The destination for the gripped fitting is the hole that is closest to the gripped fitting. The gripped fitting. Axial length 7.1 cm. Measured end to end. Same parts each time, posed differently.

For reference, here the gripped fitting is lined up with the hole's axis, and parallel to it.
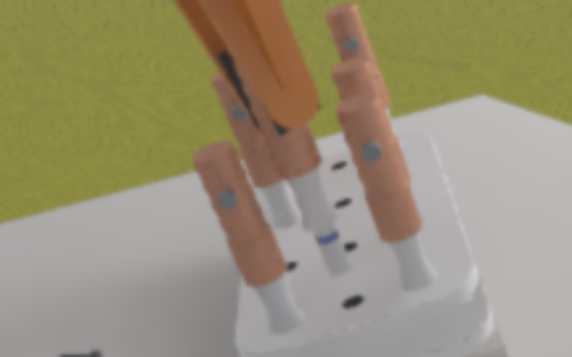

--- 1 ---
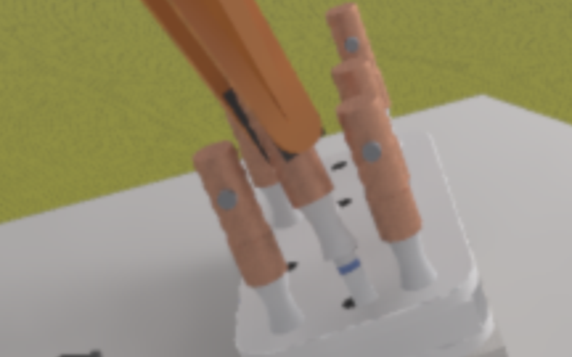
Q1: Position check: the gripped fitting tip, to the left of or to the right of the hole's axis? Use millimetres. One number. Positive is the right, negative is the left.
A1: 4
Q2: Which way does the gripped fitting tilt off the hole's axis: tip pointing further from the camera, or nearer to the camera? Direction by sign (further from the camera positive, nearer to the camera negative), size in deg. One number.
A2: -12

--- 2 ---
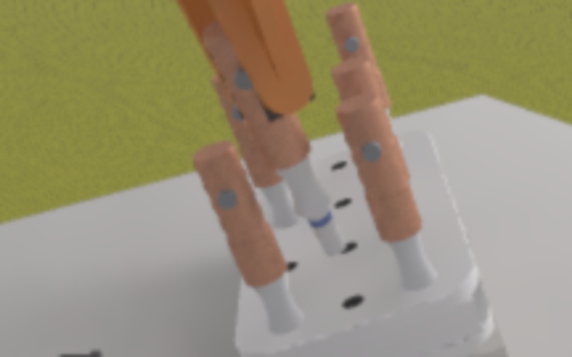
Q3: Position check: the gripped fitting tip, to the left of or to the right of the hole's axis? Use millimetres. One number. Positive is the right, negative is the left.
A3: 1
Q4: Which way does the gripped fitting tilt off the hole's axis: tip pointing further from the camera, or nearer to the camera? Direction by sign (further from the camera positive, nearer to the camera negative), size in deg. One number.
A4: 9

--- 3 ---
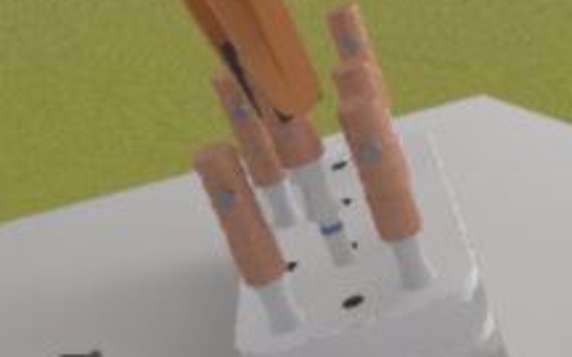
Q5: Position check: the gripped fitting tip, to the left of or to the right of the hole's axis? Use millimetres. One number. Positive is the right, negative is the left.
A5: 2
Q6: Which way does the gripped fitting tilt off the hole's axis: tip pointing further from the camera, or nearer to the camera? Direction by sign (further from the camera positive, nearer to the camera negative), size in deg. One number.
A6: -2

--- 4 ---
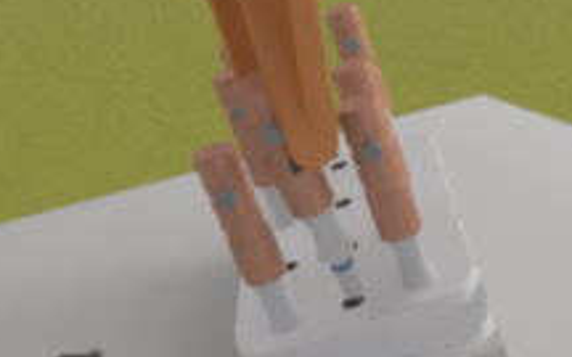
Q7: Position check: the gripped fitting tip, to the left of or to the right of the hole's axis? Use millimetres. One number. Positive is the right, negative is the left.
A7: 2
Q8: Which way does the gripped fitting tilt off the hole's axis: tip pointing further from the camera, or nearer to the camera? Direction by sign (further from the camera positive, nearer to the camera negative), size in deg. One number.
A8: 10

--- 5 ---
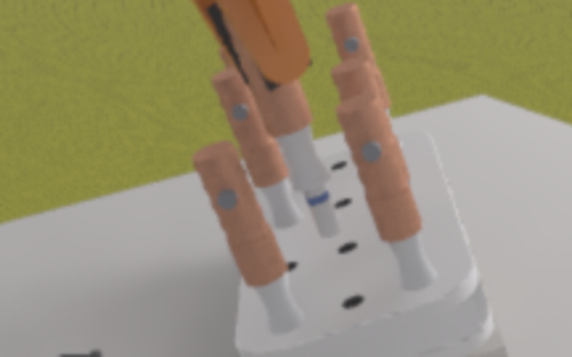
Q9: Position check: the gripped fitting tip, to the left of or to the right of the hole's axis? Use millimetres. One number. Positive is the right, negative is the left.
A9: 1
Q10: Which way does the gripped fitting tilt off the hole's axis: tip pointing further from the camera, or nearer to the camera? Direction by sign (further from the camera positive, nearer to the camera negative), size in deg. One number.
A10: 1

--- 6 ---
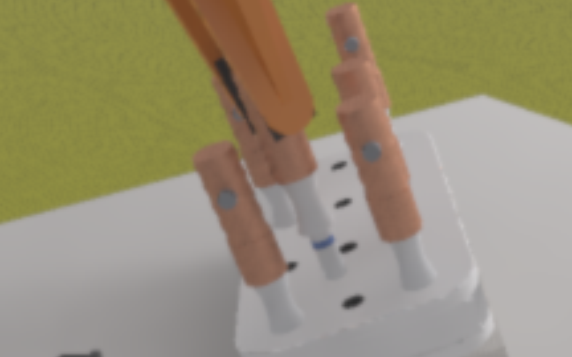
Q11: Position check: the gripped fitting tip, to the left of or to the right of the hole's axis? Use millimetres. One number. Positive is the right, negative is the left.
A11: -2
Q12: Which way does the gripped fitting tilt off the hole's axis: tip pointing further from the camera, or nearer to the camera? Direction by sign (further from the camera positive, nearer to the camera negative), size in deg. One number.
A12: 0

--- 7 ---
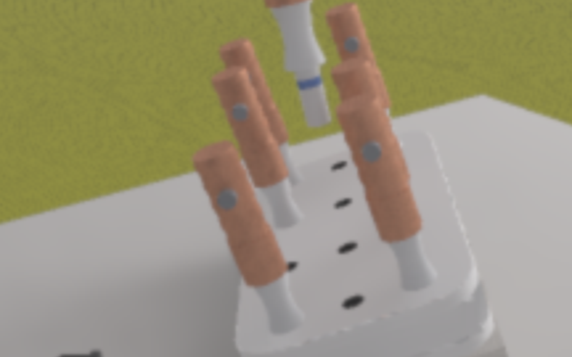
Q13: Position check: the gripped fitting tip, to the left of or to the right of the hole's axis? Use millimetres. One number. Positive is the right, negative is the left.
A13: 9
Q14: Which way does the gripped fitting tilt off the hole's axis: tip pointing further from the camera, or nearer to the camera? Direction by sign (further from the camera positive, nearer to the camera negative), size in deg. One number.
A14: -3
